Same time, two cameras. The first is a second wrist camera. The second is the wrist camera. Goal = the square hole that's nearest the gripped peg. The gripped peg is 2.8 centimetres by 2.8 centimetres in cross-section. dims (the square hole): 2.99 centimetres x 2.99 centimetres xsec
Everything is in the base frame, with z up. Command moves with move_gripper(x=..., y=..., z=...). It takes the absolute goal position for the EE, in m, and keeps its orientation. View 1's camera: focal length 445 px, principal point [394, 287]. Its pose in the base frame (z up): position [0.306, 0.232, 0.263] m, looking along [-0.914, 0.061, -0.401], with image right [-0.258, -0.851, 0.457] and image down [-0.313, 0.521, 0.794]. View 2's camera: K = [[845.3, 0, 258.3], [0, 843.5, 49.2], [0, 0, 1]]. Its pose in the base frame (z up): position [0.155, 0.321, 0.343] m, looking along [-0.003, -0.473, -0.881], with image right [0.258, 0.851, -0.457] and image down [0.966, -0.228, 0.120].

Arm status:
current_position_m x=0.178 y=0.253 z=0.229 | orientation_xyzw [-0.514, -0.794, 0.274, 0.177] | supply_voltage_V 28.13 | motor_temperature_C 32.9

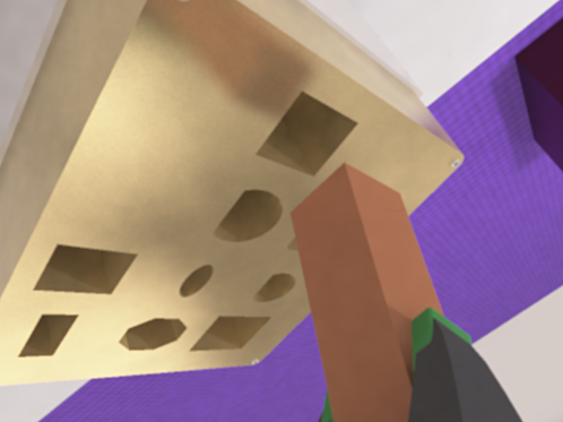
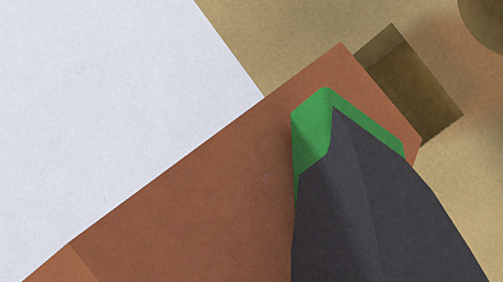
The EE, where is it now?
x=0.178 y=0.253 z=0.229
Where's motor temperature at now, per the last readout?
32.9 C
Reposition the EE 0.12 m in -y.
move_gripper(x=0.178, y=0.133, z=0.229)
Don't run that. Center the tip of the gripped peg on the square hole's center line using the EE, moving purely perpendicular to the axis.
move_gripper(x=0.178, y=0.253, z=0.229)
